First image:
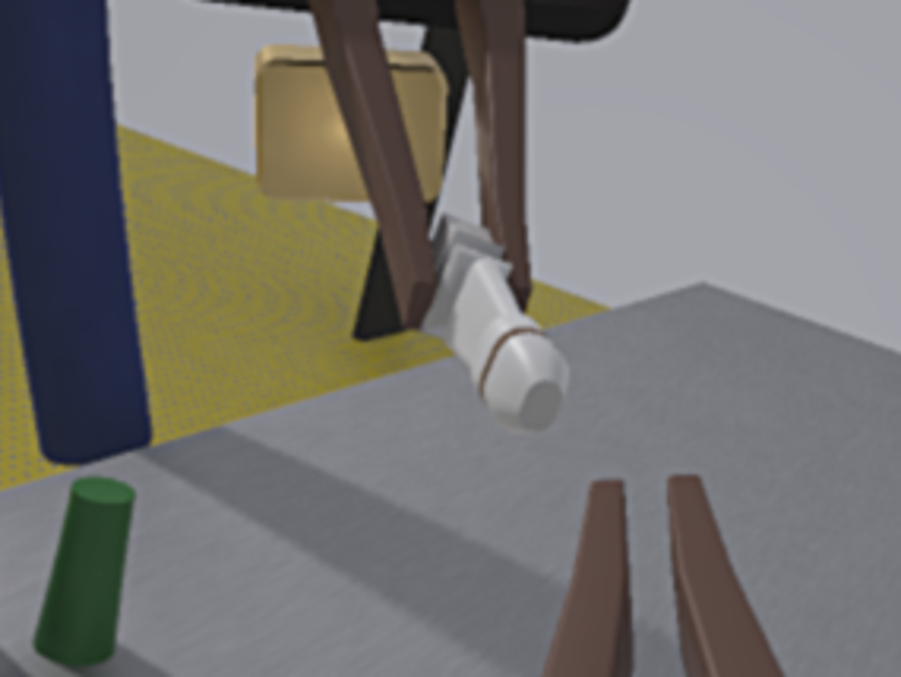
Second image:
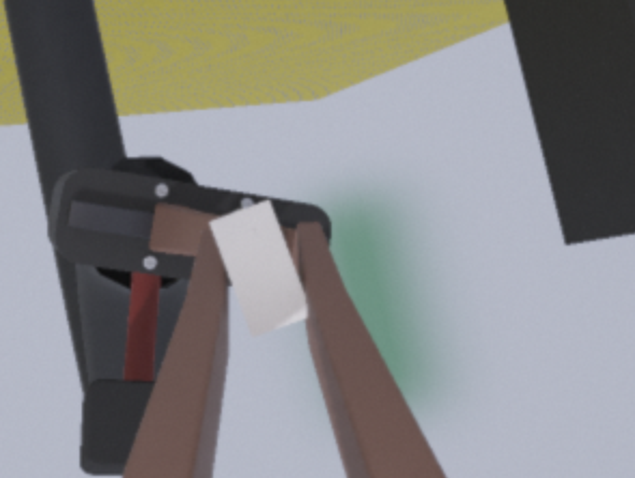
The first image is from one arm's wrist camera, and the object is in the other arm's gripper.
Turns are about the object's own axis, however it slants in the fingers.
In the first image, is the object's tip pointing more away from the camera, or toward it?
Toward
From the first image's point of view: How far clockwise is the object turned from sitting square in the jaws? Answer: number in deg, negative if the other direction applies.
16.8
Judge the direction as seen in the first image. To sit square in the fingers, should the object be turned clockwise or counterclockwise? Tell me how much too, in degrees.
Counterclockwise, 16.8°
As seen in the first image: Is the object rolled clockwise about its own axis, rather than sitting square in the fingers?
Yes
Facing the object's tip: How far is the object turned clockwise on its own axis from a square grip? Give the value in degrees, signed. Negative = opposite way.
16.8
